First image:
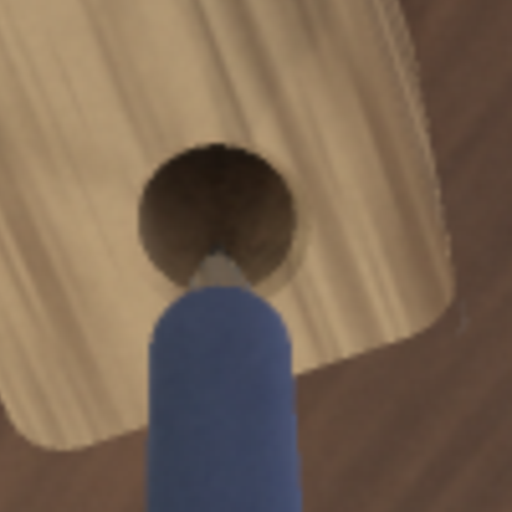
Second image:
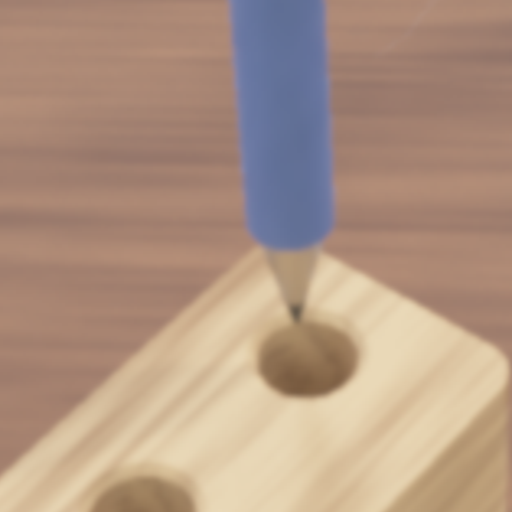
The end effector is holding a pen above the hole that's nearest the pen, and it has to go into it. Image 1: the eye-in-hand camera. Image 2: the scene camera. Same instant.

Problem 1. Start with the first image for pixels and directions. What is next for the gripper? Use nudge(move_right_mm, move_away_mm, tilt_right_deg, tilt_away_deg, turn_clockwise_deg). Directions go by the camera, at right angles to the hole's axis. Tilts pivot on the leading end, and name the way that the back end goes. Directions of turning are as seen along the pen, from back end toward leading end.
nudge(0.0, 1.0, 0, 0, 0)
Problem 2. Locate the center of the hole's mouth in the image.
(216, 227)
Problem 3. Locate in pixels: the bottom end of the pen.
(218, 249)
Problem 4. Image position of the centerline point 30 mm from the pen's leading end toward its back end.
(222, 469)
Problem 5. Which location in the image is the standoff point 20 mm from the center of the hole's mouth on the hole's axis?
(219, 360)
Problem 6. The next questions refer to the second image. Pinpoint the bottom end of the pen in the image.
(296, 320)
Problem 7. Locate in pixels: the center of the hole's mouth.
(307, 353)
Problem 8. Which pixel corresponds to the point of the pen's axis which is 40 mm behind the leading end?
(279, 33)
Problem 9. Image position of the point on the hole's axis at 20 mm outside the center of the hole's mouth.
(299, 221)
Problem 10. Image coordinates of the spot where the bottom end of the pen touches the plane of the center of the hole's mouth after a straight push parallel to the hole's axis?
(298, 357)
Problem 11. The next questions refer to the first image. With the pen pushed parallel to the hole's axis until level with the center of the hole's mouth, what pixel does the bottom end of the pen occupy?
(217, 213)
